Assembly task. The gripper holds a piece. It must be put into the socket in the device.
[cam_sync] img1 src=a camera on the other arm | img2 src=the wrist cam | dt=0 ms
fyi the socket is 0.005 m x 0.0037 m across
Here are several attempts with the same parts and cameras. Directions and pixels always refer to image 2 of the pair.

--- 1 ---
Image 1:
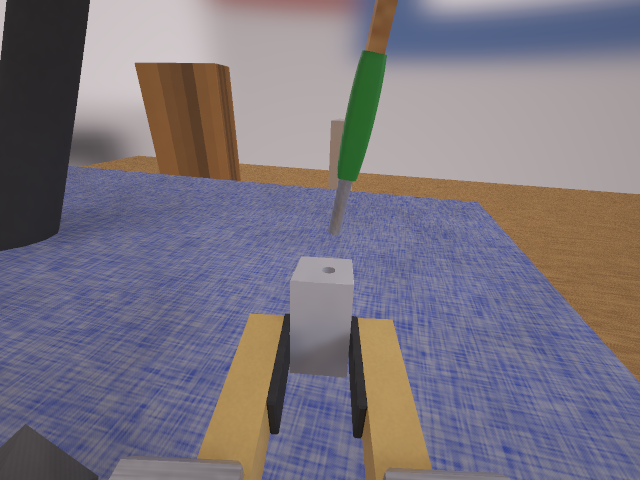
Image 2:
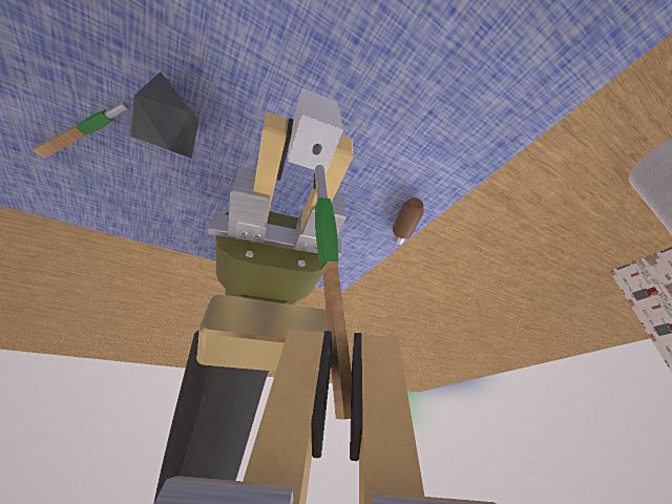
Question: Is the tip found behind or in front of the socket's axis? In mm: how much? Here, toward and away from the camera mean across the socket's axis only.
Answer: 2 mm behind

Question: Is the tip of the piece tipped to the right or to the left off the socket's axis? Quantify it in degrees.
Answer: 1.9° left

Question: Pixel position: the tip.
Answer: [319, 168]

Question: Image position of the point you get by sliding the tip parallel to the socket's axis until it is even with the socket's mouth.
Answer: [318, 153]

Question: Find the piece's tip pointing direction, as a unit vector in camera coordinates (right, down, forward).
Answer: [-0.11, -0.91, 0.40]

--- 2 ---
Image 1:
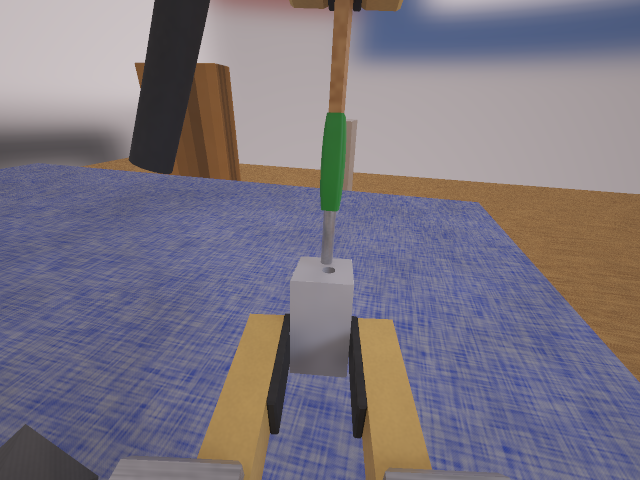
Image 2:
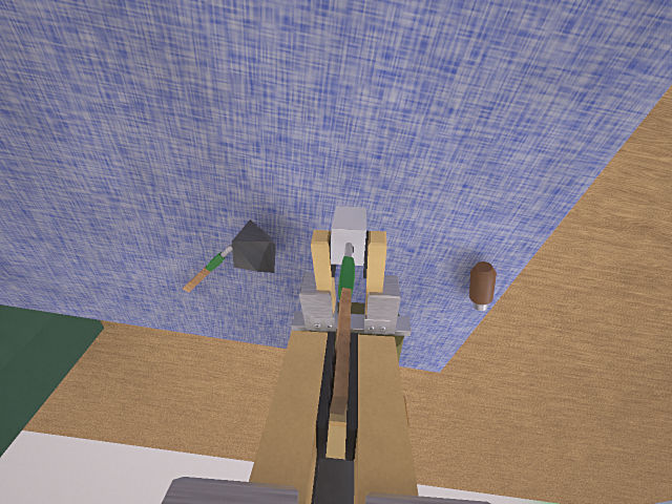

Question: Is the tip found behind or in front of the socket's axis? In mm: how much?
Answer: 3 mm in front

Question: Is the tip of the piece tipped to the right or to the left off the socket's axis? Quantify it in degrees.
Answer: 0.9° left

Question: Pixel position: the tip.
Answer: [348, 246]

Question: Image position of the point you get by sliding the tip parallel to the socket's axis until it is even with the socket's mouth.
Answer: [348, 245]

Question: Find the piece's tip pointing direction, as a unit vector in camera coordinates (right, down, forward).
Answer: [0.06, -0.49, 0.87]
